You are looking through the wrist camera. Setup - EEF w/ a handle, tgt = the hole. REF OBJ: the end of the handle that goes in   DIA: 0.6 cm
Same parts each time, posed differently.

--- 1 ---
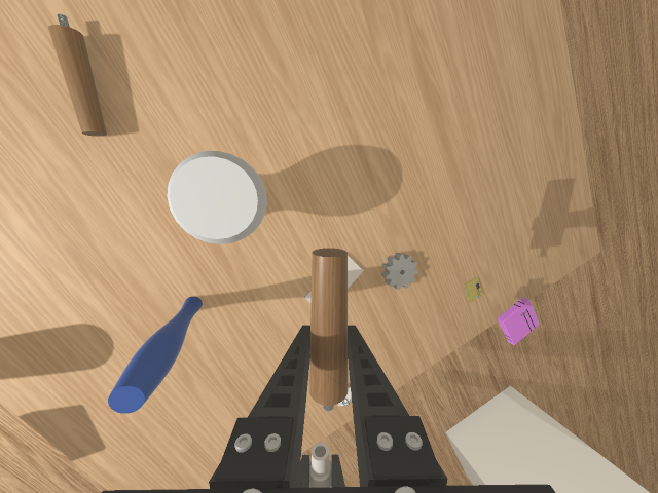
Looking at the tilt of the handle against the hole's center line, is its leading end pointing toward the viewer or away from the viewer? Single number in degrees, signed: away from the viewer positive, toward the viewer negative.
-2.1
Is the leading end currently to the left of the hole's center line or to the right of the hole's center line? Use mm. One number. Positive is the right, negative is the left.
5
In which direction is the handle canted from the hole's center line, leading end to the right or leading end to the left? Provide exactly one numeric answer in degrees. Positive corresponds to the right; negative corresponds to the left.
-0.5
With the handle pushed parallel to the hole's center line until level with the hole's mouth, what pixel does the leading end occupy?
(328,443)
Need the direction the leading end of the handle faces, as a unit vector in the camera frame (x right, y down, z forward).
[-0.01, 0.97, 0.24]

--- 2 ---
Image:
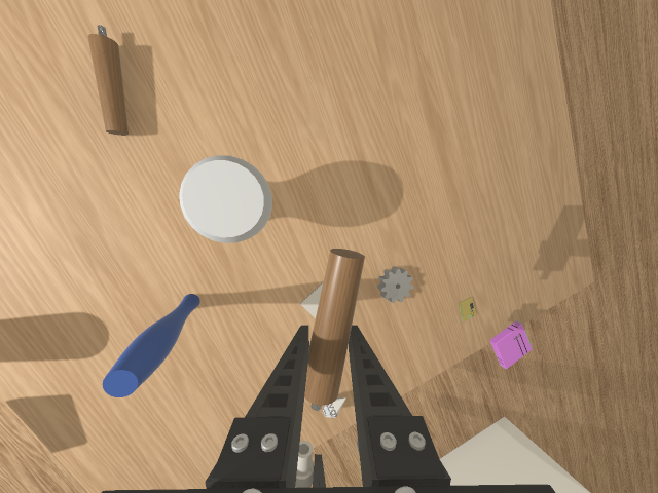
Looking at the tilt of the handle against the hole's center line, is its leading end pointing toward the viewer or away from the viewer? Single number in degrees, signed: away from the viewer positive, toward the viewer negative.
0.5
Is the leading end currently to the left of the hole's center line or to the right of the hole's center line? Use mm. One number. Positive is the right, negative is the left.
5
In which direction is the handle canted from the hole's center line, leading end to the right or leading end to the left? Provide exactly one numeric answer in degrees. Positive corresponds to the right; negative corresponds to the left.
-6.2
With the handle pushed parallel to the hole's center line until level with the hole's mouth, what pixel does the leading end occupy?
(313,449)
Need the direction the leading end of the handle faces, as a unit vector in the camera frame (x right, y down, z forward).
[-0.18, 0.96, 0.23]

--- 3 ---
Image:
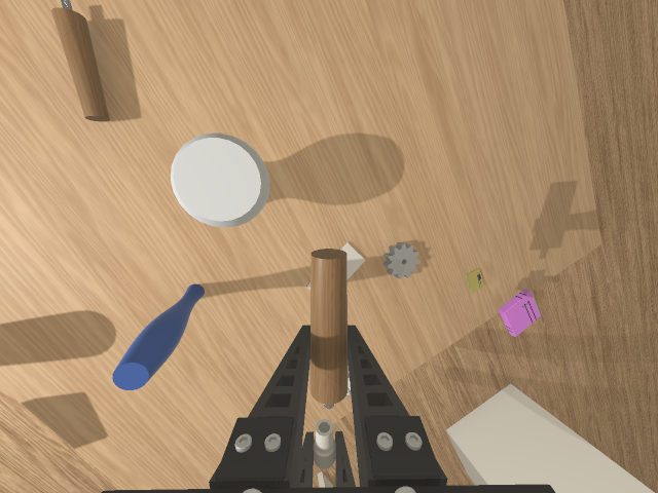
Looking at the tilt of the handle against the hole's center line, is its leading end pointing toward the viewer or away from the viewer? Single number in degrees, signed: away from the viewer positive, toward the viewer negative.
0.0
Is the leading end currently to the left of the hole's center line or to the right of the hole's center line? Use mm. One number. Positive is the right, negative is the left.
3
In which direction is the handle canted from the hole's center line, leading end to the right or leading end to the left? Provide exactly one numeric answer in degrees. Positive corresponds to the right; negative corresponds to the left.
0.0
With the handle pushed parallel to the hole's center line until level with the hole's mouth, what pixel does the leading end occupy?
(329,424)
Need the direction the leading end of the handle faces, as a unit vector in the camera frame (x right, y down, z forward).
[0.00, 0.96, 0.28]

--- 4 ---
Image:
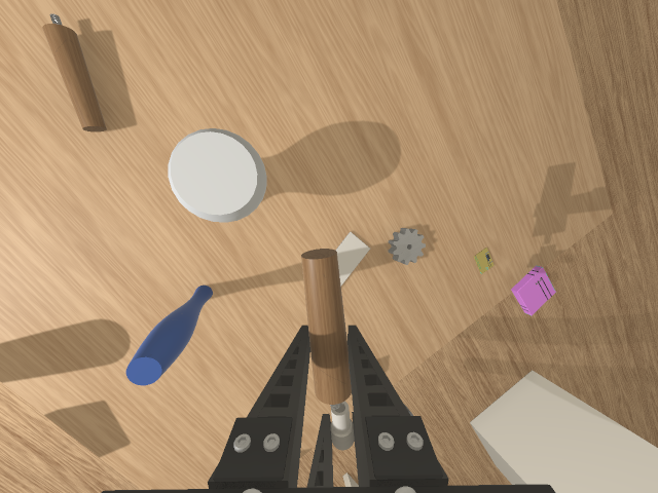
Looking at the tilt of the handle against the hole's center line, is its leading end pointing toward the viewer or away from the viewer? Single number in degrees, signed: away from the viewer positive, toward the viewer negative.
0.0
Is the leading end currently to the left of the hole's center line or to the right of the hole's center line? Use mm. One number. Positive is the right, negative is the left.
-2
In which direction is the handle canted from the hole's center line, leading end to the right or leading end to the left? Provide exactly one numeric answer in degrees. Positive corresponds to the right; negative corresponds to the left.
0.0
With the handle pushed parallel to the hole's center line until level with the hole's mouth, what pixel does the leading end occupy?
(335,407)
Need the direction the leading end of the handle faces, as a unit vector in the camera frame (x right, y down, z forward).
[0.09, 0.96, 0.27]
